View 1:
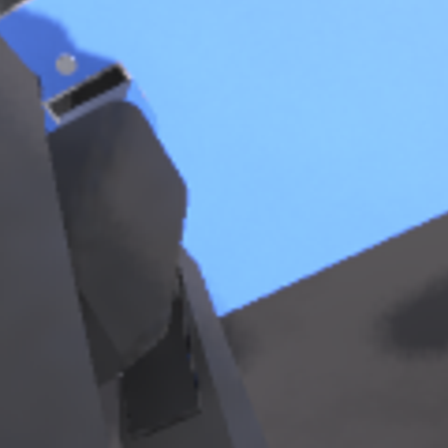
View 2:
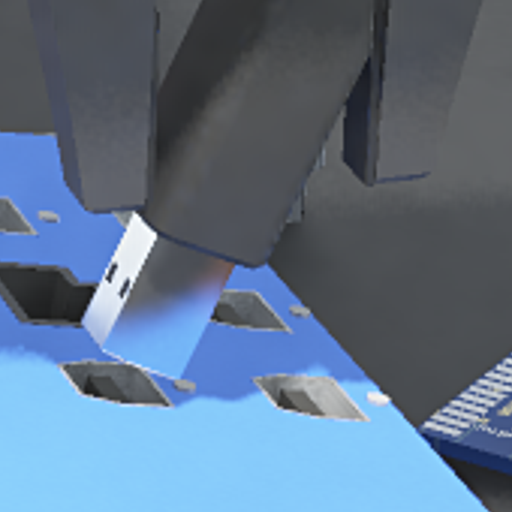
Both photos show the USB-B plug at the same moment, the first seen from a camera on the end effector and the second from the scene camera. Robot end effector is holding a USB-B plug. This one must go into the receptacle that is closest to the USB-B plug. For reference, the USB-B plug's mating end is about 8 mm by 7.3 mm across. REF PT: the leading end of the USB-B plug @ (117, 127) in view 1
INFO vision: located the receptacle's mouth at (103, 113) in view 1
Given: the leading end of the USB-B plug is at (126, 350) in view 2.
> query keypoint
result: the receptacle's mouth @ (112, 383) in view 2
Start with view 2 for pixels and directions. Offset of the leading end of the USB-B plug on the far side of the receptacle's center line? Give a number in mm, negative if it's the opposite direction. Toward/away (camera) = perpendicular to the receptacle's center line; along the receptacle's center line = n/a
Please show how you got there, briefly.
View 2: tip at (126, 350), receptacle at (112, 383)
View 1: tip at (117, 127), receptacle at (103, 113)
Let g be the gap along the axis, d the offset away from view 2's camera, and s the offset to the right in view 2
s ≈ 0.5 mm
In view 2 it looks 3.0 mm out along the axis: 0.93 g + 0.37 d = 3.0
In view 1 it looks 1.3 mm across the axis (right is positive): -0.99 d - 0.17 s = 1.3
Solving: g = 3.8 mm, d = -1.4 mm
Final answer: -1.4
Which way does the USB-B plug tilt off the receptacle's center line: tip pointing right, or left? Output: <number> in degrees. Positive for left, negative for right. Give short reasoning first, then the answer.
Tip at (126, 350)
30 mm back along its center line: (278, 39)
If it were straight, that would be at (204, 23)
The difference has a component of 76.4 px right
At about 12.06 px/mm, that's 76.4 / 12.06 = 6.3 mm
Its rear end leans asin(6.3 / 30) = 12° that way, so its tip points left
Final answer: 12
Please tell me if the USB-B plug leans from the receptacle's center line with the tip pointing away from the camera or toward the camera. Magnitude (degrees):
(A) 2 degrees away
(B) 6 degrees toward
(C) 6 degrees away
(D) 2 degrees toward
B
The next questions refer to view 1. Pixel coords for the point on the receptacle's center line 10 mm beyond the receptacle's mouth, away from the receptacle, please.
(102, 170)
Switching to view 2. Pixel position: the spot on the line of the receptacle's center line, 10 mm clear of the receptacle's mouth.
(137, 277)
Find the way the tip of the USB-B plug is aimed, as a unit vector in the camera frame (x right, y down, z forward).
[-0.39, 0.88, 0.29]
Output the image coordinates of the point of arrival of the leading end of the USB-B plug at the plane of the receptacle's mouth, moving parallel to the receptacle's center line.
(117, 390)
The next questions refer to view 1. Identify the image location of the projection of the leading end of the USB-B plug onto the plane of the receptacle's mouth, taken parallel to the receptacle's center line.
(117, 107)
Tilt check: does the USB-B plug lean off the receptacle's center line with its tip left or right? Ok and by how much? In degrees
Right, 7 degrees
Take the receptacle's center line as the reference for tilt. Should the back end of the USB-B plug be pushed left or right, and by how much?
Right, 7°
